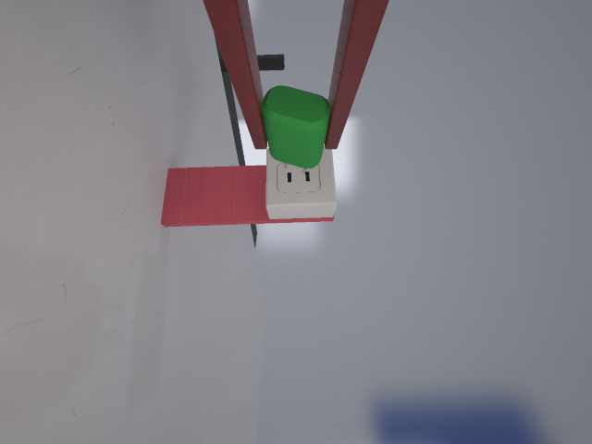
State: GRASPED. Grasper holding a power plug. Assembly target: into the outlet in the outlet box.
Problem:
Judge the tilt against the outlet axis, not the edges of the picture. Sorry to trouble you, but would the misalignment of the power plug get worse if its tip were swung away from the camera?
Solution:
Yes

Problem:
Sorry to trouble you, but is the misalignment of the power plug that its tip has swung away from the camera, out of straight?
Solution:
Yes

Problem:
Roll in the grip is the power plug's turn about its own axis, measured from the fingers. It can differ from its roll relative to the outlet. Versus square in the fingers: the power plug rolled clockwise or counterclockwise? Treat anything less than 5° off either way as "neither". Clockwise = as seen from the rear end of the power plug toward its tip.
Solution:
clockwise

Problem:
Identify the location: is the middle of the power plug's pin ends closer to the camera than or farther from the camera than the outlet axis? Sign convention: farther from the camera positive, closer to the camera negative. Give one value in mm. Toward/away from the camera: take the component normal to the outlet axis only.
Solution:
0.9

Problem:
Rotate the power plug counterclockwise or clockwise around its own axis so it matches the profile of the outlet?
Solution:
counterclockwise

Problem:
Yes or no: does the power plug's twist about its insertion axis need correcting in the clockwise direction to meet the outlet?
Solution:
No

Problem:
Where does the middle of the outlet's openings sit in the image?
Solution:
[298, 176]

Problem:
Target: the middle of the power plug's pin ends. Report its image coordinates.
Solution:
[296, 166]

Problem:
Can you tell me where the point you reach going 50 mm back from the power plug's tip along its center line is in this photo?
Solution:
[296, 119]

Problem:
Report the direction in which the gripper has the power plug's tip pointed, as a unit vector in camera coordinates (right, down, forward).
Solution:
[0.00, 0.26, 0.97]

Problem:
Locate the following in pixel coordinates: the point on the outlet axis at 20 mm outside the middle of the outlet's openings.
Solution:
[298, 161]

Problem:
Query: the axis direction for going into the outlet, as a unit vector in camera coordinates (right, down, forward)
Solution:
[0.01, 0.32, 0.95]

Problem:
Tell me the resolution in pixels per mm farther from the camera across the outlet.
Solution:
1.3

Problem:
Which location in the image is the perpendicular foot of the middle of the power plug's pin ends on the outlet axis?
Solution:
[298, 168]

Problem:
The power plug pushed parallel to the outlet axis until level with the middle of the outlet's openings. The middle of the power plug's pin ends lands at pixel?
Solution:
[296, 175]

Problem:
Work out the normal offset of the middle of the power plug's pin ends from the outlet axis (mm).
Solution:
1.8 mm
